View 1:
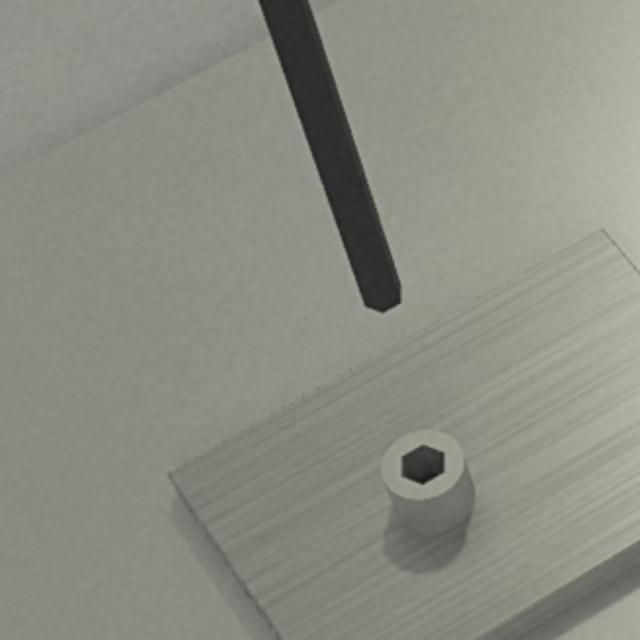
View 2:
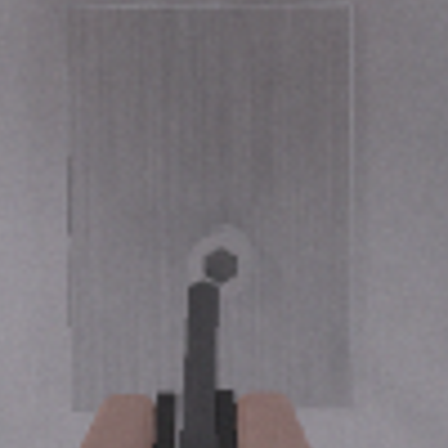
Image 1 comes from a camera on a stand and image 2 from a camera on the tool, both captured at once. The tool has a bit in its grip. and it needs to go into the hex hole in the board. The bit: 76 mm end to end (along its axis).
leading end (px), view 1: (383, 298)
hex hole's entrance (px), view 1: (422, 464)
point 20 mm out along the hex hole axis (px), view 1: (367, 303)
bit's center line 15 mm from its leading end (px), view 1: (336, 157)
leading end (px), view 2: (203, 294)
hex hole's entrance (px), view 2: (220, 266)
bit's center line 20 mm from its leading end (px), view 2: (201, 355)
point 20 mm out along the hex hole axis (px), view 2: (222, 319)
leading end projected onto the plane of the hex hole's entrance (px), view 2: (203, 249)
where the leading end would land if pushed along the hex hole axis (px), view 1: (431, 439)
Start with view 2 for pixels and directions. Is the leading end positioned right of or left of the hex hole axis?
left
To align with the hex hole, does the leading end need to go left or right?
right
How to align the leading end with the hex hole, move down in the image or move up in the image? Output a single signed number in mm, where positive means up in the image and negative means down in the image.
-1.6
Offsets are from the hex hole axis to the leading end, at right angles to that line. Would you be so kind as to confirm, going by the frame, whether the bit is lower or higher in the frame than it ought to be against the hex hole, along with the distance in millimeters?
Higher, 1.6 mm
